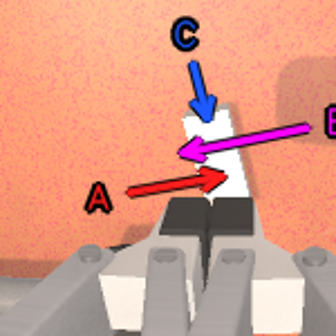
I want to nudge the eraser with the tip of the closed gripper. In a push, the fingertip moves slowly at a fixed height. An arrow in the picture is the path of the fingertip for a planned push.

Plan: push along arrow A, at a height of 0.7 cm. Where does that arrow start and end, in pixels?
From (130, 192) to (221, 176)

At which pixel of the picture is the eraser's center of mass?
(219, 160)

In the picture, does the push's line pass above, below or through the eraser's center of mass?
Below it

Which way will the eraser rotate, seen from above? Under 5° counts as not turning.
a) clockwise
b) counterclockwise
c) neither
b
